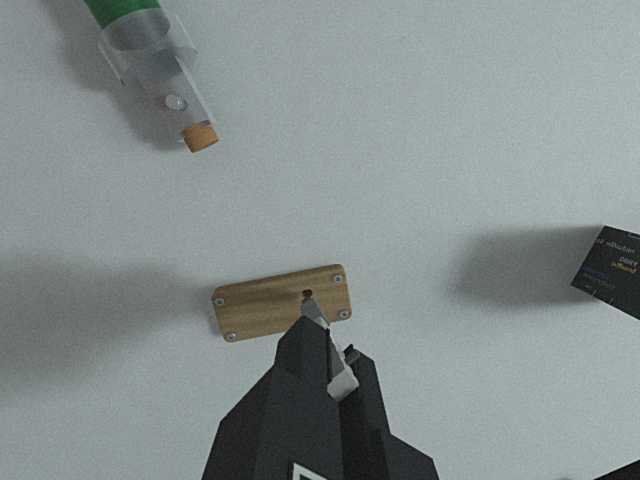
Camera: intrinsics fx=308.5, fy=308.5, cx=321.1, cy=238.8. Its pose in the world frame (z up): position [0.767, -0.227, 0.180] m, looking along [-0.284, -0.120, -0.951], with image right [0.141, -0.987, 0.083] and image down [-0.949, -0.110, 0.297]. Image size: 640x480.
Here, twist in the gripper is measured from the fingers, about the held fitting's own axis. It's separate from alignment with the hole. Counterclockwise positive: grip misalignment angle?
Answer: -17°
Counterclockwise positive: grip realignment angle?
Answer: +17°
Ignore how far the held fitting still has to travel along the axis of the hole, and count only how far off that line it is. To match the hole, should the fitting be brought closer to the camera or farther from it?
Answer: Closer
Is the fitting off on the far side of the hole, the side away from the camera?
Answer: Yes
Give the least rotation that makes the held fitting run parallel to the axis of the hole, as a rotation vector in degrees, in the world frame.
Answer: [-6, -7, 0]
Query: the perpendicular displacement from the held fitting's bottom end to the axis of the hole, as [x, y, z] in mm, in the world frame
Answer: [1.6, -0.3, 0.0]
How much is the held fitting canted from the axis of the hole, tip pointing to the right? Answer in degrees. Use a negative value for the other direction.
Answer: -7
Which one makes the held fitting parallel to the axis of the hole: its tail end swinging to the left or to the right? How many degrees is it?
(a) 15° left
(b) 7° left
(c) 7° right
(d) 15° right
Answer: b
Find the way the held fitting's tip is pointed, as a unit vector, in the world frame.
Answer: [-0.12, 0.10, -0.99]
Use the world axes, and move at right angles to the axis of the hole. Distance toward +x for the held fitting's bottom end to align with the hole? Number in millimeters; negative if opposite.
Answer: 1.6
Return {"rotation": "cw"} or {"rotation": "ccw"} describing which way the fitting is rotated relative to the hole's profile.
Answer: {"rotation": "ccw"}
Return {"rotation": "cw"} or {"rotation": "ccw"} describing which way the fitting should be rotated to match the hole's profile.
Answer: {"rotation": "cw"}
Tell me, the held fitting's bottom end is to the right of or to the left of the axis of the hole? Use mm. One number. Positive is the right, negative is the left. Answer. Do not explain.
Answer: -0.6
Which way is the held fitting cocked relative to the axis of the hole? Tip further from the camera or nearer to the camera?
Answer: Further
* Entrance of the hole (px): (306, 293)
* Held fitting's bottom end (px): (306, 300)
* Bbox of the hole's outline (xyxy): [301, 289, 312, 297]
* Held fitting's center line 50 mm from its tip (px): (324, 344)
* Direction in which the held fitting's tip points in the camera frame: [-0.20, -0.19, 0.96]
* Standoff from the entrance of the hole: 6.4 mm
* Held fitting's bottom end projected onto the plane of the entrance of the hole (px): (306, 295)
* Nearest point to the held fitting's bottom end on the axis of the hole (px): (307, 298)
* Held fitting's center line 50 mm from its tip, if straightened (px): (310, 356)
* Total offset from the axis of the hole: 1.6 mm
